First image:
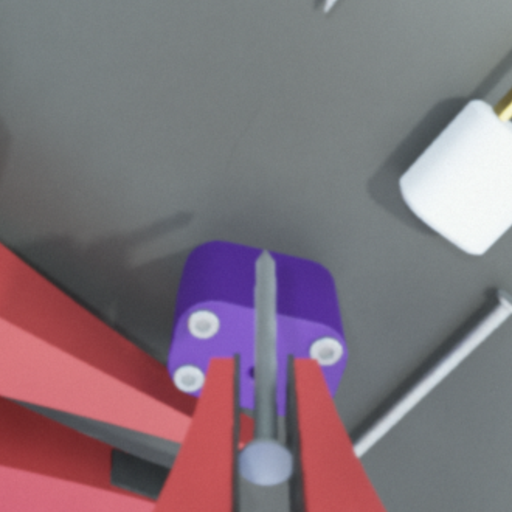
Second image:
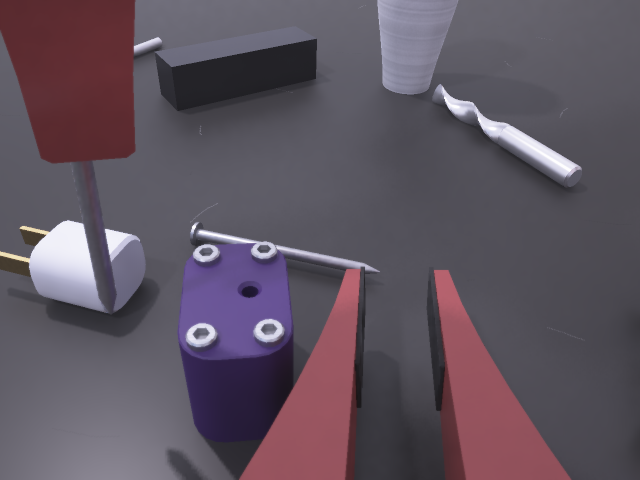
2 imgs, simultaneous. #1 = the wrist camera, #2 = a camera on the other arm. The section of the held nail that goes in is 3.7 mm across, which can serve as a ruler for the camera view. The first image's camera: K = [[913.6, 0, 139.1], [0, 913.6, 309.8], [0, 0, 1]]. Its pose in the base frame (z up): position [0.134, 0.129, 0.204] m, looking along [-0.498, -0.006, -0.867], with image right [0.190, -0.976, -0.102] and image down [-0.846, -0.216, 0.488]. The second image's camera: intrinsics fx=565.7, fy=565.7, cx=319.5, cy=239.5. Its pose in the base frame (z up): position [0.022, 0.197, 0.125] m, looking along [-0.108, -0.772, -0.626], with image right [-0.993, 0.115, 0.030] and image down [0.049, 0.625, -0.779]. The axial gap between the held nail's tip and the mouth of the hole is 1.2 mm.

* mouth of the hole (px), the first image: [258, 375]
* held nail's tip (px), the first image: [265, 250]
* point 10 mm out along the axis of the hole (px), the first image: [258, 401]
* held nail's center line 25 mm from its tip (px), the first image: [265, 317]
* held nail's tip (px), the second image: [111, 313]
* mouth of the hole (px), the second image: [249, 289]
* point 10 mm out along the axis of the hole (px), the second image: [247, 257]
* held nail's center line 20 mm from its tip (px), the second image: [97, 243]
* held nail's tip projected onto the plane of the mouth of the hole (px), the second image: [112, 317]
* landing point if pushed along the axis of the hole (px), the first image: [265, 248]
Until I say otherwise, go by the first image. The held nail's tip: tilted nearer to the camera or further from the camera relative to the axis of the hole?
nearer
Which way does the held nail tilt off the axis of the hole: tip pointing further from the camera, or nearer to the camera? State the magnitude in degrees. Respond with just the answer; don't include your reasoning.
3 degrees nearer
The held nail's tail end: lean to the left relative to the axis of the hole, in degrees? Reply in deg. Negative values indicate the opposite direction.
1
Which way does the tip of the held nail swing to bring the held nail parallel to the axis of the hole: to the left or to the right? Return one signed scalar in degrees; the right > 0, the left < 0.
-1
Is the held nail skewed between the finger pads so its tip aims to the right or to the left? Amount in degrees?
1 degree right
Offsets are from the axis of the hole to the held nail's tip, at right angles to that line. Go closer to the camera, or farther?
Farther.
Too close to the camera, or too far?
Too close.
